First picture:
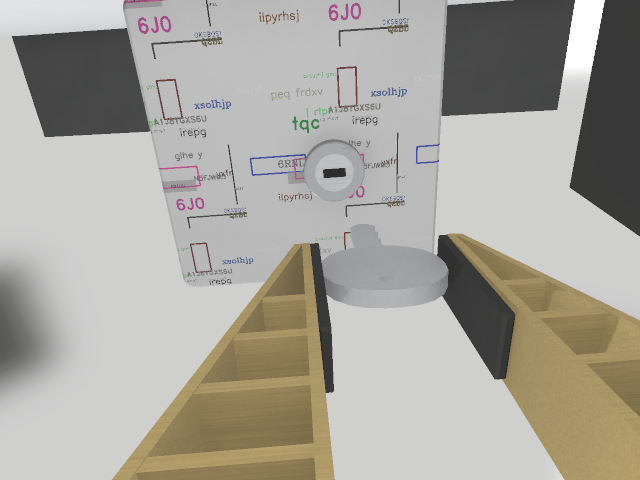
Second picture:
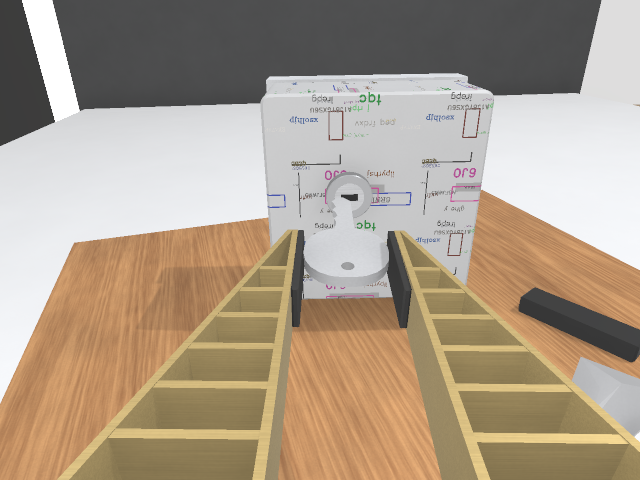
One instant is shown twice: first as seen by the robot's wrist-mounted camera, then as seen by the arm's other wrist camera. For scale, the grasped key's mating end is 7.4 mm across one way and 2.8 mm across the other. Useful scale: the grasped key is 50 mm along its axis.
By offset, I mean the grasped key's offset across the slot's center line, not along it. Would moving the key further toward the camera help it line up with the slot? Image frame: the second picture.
No
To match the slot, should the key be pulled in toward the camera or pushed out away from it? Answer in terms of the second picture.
Pushed out
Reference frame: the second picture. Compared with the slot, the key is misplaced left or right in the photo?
Left
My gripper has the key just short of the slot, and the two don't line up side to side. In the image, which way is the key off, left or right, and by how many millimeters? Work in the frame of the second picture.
Left, 4.0 mm
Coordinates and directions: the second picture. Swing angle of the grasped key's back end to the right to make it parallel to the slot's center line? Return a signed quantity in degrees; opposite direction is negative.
1
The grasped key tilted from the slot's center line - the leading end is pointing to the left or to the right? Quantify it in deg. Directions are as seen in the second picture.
right, 1 deg
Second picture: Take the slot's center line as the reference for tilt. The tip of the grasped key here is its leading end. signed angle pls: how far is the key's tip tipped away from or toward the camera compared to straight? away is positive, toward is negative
-8°
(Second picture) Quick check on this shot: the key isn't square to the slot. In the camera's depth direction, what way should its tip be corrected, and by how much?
Away from the camera, 8°
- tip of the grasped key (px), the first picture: (361, 228)
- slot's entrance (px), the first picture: (334, 172)
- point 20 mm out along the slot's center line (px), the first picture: (339, 191)
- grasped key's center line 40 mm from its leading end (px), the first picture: (385, 279)
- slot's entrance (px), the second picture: (349, 197)
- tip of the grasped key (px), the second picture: (340, 200)
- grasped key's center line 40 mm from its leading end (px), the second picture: (346, 262)
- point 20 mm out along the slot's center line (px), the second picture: (352, 214)
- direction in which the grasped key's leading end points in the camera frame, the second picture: [-0.01, -0.56, 0.83]
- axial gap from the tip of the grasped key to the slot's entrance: 28.1 mm
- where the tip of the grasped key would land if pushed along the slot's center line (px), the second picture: (336, 178)
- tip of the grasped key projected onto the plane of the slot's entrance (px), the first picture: (351, 196)
